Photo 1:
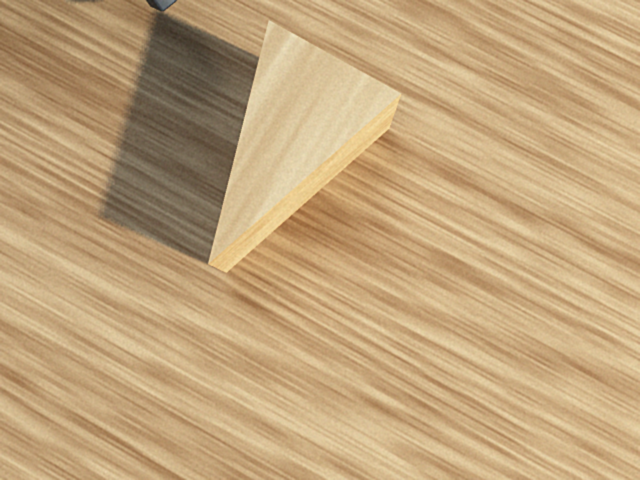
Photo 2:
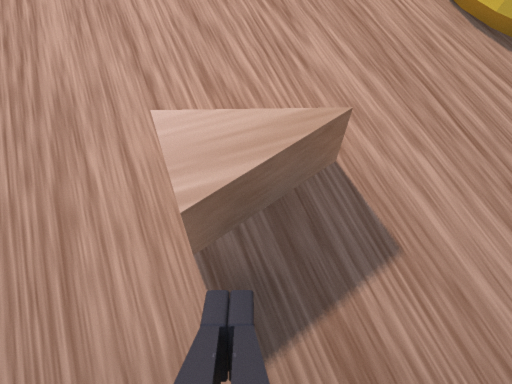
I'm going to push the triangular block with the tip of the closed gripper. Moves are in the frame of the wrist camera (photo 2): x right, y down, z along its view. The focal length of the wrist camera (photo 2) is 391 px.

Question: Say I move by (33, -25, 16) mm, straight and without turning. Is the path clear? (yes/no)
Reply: yes

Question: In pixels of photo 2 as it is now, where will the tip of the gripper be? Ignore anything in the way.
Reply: (326, 231)

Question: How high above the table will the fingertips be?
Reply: 27 mm

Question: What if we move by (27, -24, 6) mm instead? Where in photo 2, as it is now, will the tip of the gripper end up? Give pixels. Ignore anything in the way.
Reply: (314, 237)

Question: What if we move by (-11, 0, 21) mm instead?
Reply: (203, 298)

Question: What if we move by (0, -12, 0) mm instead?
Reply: (230, 279)

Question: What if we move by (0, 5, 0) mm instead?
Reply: (230, 331)

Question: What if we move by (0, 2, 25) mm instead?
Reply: (234, 301)

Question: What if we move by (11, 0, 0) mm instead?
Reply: (264, 316)
